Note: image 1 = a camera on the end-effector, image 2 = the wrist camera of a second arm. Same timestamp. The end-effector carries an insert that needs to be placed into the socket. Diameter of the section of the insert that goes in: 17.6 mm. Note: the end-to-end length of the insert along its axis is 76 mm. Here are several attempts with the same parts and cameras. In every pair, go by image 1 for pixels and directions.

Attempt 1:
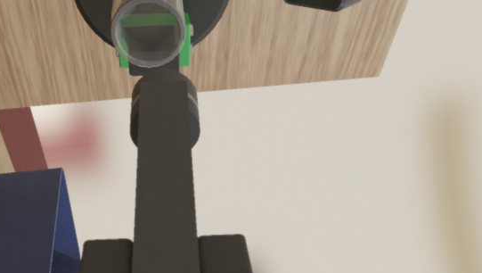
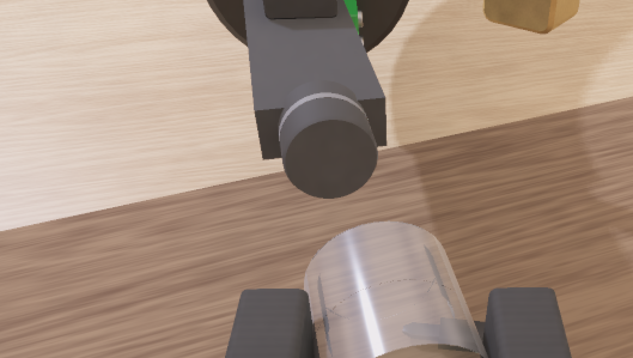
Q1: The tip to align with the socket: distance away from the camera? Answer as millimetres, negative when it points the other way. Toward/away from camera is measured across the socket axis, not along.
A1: -3.0
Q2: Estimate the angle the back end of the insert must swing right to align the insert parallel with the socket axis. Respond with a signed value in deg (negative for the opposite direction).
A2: 1
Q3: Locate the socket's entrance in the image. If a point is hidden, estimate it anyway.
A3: [148, 34]
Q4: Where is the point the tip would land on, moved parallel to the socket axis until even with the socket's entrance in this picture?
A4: [161, 43]

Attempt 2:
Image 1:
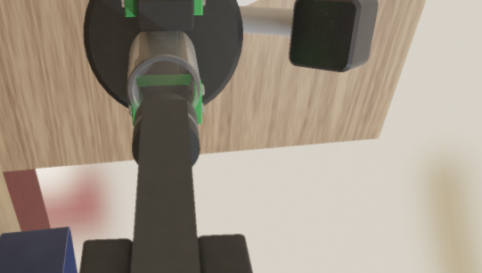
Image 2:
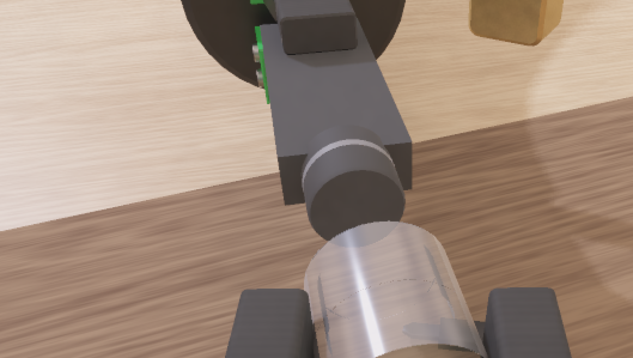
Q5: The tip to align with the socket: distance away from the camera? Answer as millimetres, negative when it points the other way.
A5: -0.1
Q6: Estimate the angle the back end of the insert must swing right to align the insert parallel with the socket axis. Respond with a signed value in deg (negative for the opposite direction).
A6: 1
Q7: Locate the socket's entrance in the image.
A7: [164, 90]
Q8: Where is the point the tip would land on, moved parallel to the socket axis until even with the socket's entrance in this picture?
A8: [164, 91]

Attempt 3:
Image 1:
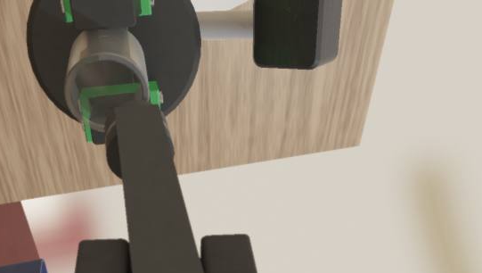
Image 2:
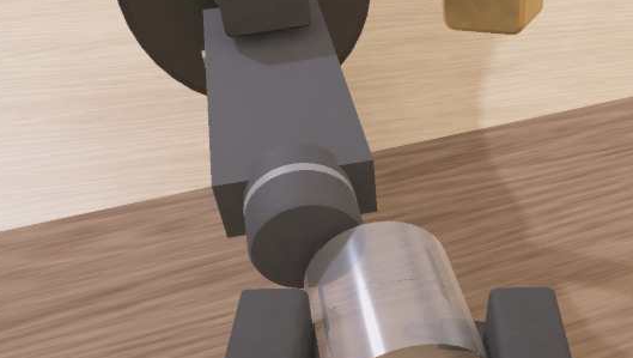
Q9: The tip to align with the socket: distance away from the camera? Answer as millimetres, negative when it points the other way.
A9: -9.2
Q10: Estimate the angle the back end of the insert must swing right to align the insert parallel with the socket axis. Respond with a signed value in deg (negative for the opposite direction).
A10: -2
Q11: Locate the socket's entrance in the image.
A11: [107, 95]
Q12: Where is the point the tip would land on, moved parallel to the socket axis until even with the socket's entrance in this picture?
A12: [135, 125]
